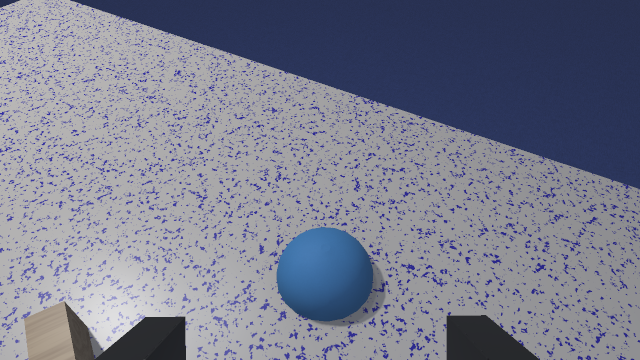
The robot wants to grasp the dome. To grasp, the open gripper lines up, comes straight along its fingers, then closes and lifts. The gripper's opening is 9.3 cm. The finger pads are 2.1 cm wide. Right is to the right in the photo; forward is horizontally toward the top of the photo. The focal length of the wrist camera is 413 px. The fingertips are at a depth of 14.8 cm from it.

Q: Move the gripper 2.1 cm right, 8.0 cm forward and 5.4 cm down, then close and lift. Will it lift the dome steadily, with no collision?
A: No.

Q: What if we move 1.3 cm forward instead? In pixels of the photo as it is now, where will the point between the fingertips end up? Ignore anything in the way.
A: (316, 311)

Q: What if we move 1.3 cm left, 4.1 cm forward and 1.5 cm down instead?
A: (287, 270)
